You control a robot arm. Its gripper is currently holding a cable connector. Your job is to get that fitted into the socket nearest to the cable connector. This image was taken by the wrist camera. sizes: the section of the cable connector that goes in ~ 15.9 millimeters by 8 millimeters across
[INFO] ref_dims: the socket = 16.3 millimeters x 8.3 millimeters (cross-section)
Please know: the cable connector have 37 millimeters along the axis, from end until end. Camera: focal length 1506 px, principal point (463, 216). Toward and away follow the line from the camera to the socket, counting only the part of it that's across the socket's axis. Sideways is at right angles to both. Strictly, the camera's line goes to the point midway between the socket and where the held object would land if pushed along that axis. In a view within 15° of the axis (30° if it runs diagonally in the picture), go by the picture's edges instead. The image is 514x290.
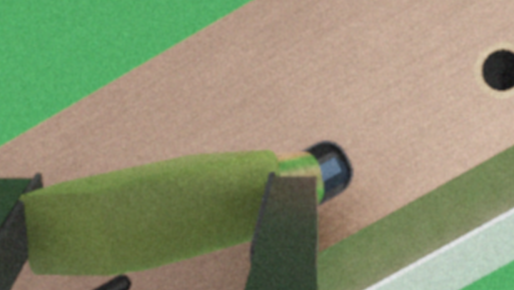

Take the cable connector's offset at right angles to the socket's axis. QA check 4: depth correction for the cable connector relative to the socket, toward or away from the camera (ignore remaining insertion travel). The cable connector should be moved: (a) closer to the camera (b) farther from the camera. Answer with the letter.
b
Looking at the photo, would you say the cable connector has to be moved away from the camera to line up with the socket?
Yes
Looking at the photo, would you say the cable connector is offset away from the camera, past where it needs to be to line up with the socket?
No
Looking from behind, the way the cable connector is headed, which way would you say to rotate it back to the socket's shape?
Counterclockwise.
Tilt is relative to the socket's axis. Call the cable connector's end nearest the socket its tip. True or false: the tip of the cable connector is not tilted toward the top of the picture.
False
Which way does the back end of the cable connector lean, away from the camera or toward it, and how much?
Away from the camera, 23.0 degrees.
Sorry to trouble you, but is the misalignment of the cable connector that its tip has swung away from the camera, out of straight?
No
